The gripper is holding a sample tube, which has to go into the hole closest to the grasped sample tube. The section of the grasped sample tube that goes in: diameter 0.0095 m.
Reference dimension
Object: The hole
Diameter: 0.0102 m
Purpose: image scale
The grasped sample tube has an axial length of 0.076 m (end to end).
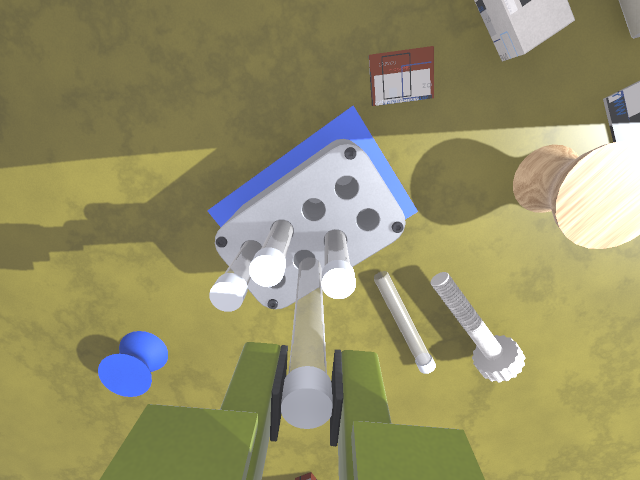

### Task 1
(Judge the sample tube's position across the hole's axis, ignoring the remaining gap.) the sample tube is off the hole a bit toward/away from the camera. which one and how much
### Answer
toward, 1.7 mm
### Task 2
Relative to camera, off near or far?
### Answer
Near
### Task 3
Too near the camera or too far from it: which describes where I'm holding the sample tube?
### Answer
Too near the camera.
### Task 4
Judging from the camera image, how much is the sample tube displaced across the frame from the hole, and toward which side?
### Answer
2.9 mm toward the right
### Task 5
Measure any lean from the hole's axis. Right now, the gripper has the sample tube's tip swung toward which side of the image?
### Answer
Left
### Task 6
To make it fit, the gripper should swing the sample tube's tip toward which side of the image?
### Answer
Right
